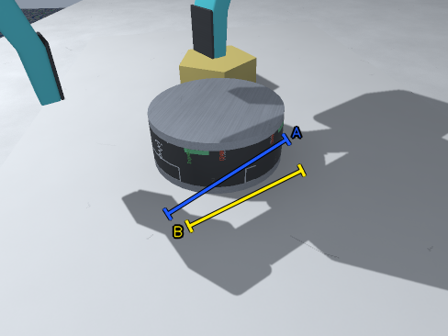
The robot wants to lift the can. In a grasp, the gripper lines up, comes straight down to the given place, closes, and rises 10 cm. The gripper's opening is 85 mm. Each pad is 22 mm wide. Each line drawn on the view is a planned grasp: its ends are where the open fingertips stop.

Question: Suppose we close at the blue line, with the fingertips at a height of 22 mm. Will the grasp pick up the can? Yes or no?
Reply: No
